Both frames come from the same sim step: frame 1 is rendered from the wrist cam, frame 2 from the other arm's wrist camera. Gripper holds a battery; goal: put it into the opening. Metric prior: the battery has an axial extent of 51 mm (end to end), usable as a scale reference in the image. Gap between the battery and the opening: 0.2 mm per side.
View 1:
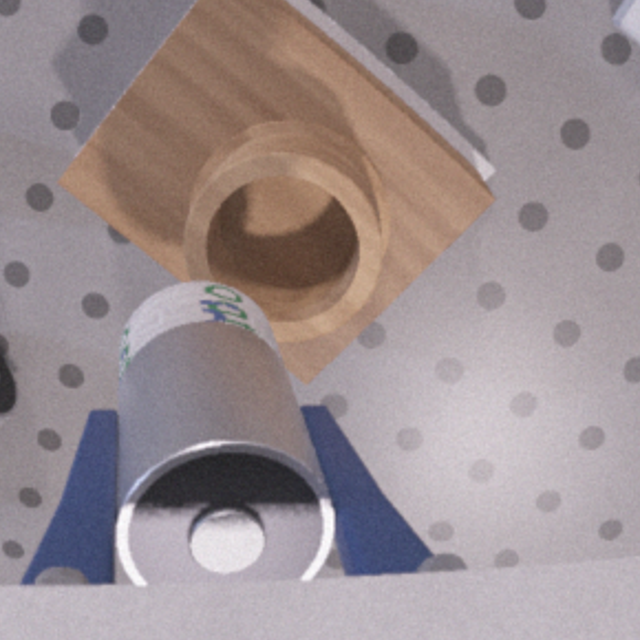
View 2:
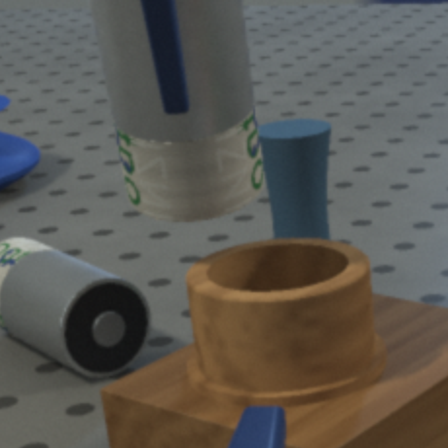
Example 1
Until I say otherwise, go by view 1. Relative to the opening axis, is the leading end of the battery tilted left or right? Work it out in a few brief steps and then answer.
Leading end at [197, 353]
50 mm back along its center line: [226, 537]
If it were straight, that would be at [127, 531]
The difference has a component of 95.4 px right
At about 8.5 px/mm, that's 95.4 / 8.5 = 11.2 mm
Its back end leans asin(11.2 / 50) = 13° that way, so its leading end points left
So: left

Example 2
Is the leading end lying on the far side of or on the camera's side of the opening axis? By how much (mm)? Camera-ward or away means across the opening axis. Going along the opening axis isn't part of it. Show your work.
View 1: leading end at [197, 353], opening at [282, 251]
View 2: leading end at [196, 188], opening at [277, 266]
Let g be the gap along the axis, d the offset away from view 1's camera, and s the offset to the right in view 1
s ≈ -8.3 mm
In view 1 it looks 19.8 mm out along the axis: 0.32 g + 0.94 d + 0.08 s = 19.8
In view 2 it looks 16.2 mm out along the axis: 0.95 g + 0.1 d - 0.31 s = 16.2
Solving: g = 12.5 mm, d = 17.5 mm
So: far side, 17.5 mm

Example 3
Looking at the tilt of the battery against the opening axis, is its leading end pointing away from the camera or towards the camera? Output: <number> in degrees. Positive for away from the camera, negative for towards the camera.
3

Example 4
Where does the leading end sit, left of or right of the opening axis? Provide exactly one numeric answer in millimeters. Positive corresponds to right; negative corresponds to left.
-8.3
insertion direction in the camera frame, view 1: [0.23, -0.49, 0.84]
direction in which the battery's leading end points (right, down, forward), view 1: [-0.01, -0.50, 0.87]
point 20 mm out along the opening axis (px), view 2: [267, 160]
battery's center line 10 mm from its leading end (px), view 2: [188, 140]
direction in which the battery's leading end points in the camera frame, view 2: [0.06, 0.77, 0.64]
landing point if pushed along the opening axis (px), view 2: [204, 250]
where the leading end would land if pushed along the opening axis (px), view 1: [208, 324]
